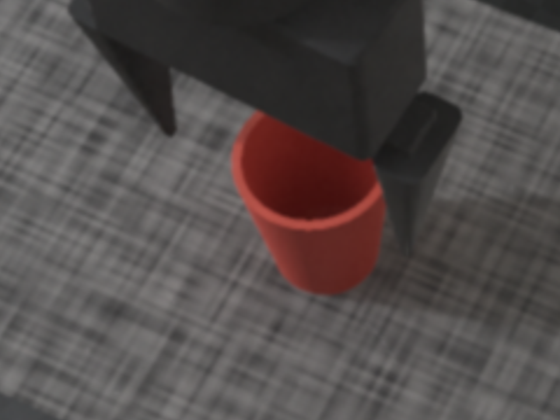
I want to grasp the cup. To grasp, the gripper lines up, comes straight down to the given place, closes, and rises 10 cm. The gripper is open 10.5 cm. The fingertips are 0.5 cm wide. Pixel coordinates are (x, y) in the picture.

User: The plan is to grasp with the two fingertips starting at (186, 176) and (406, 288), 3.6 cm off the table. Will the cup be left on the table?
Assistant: No.
